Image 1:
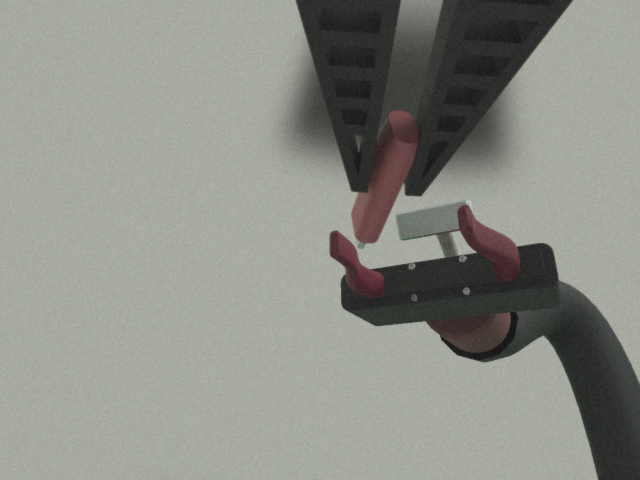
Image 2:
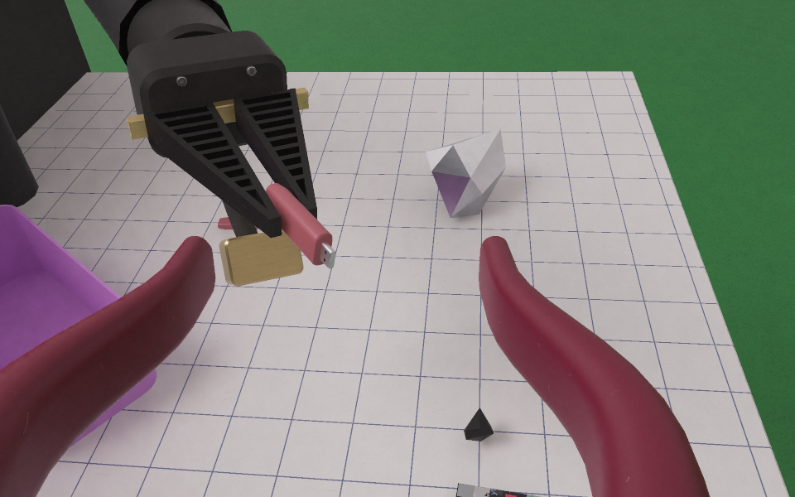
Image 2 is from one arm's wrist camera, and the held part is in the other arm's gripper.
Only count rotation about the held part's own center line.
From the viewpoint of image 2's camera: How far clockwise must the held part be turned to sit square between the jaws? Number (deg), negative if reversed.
-8.6
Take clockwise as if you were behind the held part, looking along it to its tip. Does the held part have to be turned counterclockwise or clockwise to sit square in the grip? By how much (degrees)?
Clockwise, 8.6°
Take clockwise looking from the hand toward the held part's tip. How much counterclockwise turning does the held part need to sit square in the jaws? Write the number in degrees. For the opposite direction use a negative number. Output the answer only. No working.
-8.6
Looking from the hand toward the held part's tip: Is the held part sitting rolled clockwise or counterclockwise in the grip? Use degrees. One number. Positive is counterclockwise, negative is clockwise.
8.6
